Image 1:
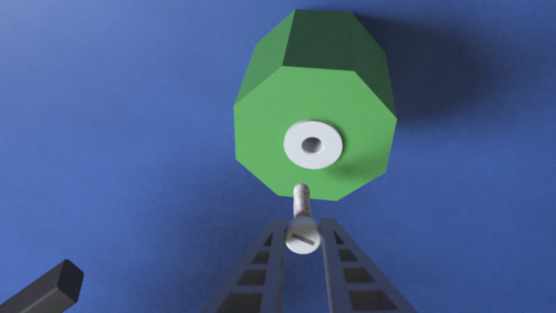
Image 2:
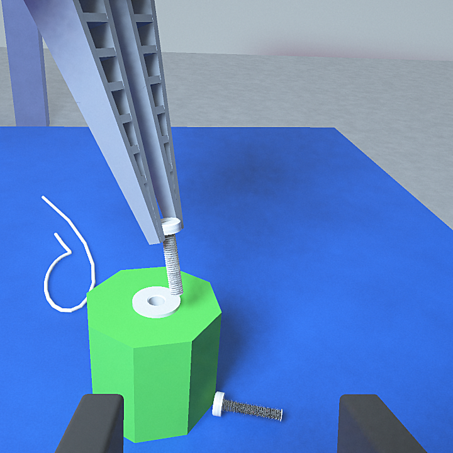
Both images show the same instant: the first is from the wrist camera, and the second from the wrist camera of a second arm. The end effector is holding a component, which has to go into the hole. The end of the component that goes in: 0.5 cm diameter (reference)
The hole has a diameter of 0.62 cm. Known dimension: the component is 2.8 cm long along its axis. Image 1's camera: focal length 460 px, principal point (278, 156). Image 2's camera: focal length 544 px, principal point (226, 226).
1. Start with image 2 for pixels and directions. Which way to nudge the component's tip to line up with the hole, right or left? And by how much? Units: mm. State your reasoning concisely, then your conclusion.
Tip at (176, 293), hole at (156, 300)
Gap along the axis ≈ 8.8 mm
Pushed straight in, it lands at (176, 313)
Its miss has a component of 19.9 px right
Scale that way ≈ 2.68 px/mm
Offset = 19.9 / 2.68 = 7.4 mm
So: 7.4 mm left
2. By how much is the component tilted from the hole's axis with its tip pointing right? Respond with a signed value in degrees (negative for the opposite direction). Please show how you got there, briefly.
Tip at (176, 293)
20 mm back along its center line: (169, 241)
If it were straight, that would be at (178, 245)
The difference has a component of 8.8 px left
At about 2.89 px/mm, that's 8.8 / 2.89 = 3.0 mm
Its back end leans asin(3.0 / 20) = 9° that way, so its tip points right
So: 9
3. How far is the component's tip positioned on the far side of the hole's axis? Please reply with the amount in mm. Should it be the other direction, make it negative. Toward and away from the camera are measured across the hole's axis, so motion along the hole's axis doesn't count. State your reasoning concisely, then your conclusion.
Image 2: tip at (176, 293), hole at (156, 300)
Image 1: tip at (301, 189), hole at (312, 146)
Let g be the gap along the axis, d the offset away from image 2's camera, and s the offset to the right in image 2
s ≈ 7.4 mm
In image 2 it looks 2.3 mm out along the axis: 0.81 g + 0.59 d - 0.01 s = 2.3
In image 1 it looks 13.9 mm out along the axis: 0.58 g - 0.47 d + 0.66 s = 13.9
Solving: g = 8.9 mm, d = -8.2 mm
So: -8.2
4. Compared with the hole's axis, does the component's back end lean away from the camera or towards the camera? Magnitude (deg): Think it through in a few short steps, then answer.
If it were straight, the component would be seen about 55° from end-on
It's seen about 66° from end-on
Its back end leans 66 - 55 = 11° away from the camera, so its tip points towards the camera
So: 11 degrees away
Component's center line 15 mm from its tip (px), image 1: (302, 214)
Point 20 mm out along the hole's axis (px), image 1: (309, 187)
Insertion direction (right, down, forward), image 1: [0.11, -0.60, 0.79]
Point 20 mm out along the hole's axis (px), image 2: (156, 255)
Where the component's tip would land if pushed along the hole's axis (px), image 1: (303, 172)
